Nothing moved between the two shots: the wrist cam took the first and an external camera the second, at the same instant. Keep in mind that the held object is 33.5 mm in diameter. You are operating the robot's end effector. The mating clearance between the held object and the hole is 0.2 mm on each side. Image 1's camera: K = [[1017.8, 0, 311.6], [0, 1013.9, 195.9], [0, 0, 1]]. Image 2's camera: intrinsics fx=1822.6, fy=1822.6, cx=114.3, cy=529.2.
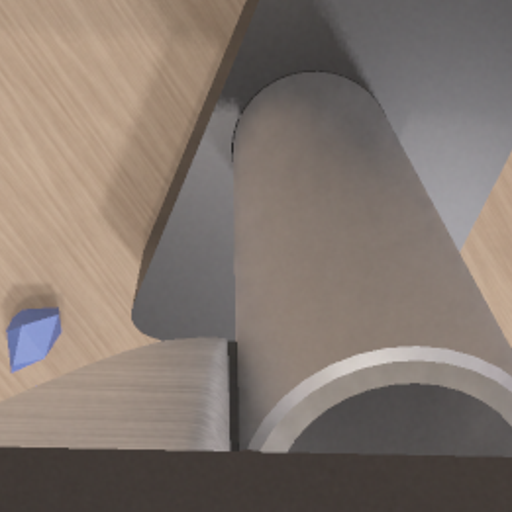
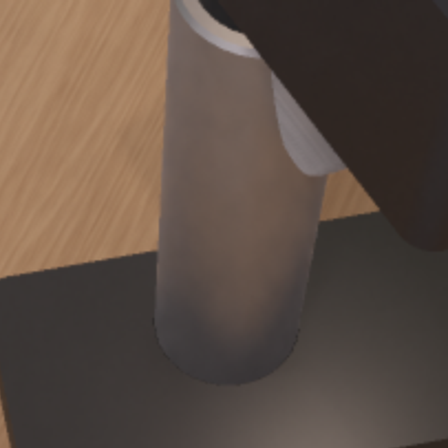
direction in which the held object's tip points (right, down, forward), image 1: [-0.08, -0.34, 0.94]
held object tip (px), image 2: [226, 321]
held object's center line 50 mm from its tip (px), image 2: [240, 199]
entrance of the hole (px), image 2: [226, 321]
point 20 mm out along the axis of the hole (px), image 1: [320, 180]
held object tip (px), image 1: [313, 149]
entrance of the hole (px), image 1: [312, 149]
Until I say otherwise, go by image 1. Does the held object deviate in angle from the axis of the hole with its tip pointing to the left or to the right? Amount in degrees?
0 degrees
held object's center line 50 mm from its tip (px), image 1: [336, 241]
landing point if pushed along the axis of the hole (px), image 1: [312, 149]
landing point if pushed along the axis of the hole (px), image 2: [226, 321]
